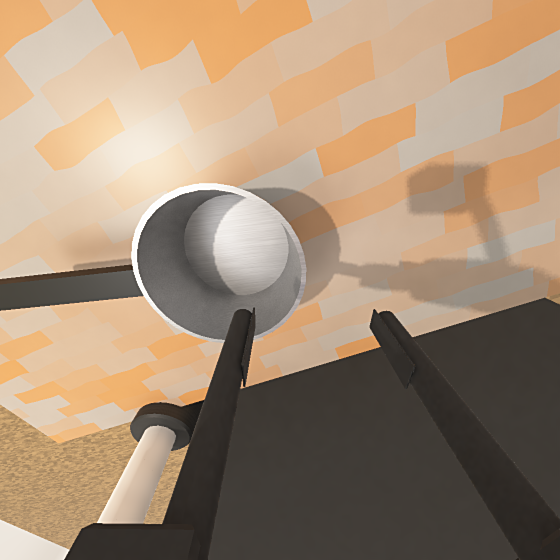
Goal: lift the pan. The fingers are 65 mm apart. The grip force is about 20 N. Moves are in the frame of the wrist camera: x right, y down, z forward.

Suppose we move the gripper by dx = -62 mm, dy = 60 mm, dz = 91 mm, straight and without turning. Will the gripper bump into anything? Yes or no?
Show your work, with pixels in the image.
Path of the gripper's tip: (313, 317) to (235, 362)
Height above the table: 107 mm to 51 mm
Nothing is in the way.
Answer: No
